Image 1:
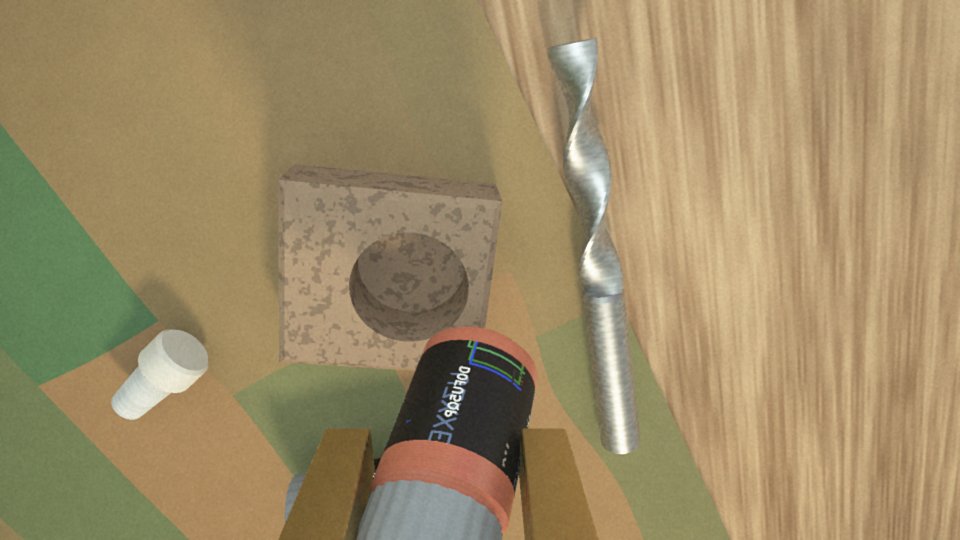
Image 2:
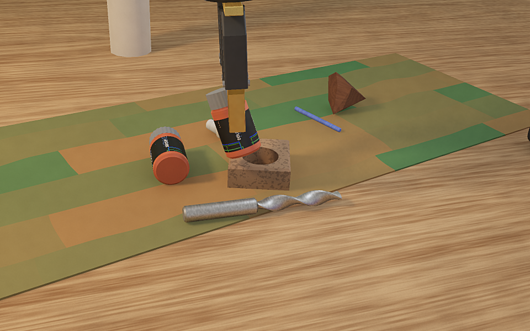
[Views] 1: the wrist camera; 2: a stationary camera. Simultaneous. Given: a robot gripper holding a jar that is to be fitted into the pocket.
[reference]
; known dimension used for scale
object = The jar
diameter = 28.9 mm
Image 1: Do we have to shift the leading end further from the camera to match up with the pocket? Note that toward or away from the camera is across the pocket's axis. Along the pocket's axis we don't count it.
no
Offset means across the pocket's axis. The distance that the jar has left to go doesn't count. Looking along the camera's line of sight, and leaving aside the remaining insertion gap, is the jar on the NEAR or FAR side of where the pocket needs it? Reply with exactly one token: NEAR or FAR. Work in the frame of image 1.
FAR
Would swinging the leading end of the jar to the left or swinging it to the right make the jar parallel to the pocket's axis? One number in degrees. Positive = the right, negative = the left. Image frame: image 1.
-16.6
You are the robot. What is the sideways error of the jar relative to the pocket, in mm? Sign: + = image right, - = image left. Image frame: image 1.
+17.8 mm
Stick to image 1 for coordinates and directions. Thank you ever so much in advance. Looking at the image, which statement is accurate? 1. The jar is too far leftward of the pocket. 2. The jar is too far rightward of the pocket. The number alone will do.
2
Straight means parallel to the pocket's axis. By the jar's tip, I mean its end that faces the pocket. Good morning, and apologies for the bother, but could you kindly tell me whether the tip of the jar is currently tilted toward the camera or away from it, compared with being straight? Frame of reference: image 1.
Toward
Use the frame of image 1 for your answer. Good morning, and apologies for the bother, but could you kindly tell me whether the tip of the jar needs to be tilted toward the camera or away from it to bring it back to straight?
Away
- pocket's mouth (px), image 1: [409, 289]
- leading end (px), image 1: [481, 361]
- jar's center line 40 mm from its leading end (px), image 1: [436, 513]
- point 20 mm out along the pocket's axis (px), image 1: [405, 324]
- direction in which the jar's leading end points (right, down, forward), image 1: [0.23, -0.65, 0.72]
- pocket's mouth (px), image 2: [260, 155]
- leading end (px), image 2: [244, 152]
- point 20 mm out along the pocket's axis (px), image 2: [261, 134]
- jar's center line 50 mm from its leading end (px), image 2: [223, 92]
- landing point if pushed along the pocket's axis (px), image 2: [244, 166]
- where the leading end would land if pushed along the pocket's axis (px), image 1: [478, 337]
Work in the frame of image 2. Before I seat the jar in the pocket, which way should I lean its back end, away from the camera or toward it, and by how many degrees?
Toward the camera, by 15.4 degrees.
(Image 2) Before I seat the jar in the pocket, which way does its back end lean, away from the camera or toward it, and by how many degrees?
Away from the camera, by 15.4 degrees.
